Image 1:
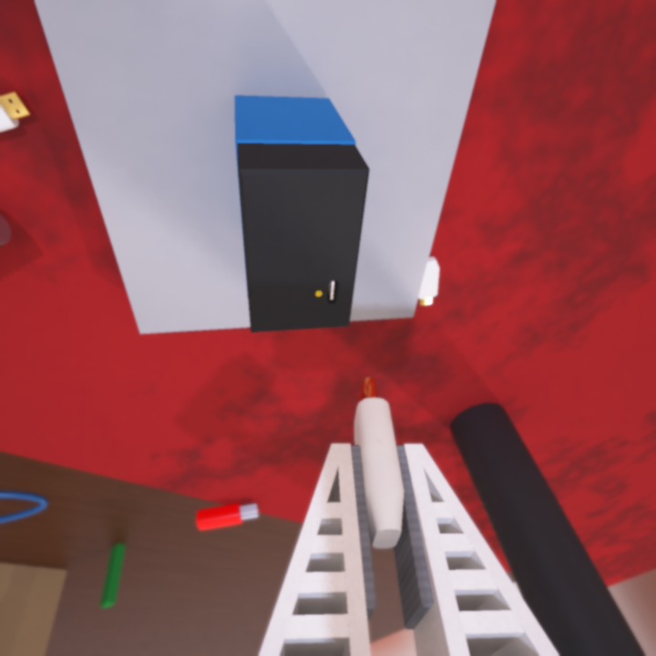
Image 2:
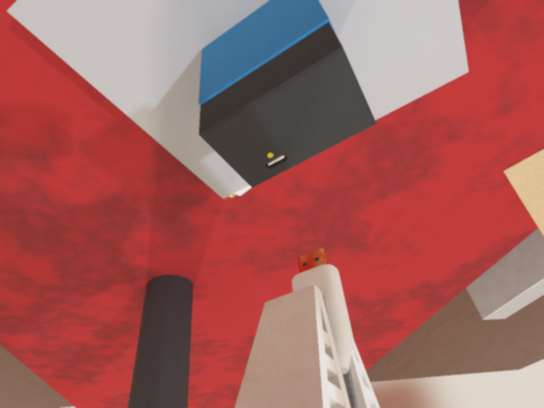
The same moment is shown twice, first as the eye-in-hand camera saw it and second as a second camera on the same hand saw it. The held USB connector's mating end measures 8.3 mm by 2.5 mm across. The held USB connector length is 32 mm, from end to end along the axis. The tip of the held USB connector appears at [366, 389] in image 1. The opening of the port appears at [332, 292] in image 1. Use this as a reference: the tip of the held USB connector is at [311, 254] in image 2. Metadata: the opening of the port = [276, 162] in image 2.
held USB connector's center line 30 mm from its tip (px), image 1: [385, 528]
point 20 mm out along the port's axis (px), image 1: [345, 337]
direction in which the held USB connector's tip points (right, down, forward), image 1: [-0.04, -0.67, 0.74]
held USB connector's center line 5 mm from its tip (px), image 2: [313, 269]
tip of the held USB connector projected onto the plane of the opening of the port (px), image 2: [289, 154]
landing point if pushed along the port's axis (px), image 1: [333, 276]
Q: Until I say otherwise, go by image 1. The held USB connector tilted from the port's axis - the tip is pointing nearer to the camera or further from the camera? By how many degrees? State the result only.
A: further, 2°
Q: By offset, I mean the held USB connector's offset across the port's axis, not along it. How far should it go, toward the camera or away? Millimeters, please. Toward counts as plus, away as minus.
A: -5.5 mm
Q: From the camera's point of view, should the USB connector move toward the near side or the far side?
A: Toward the far side.
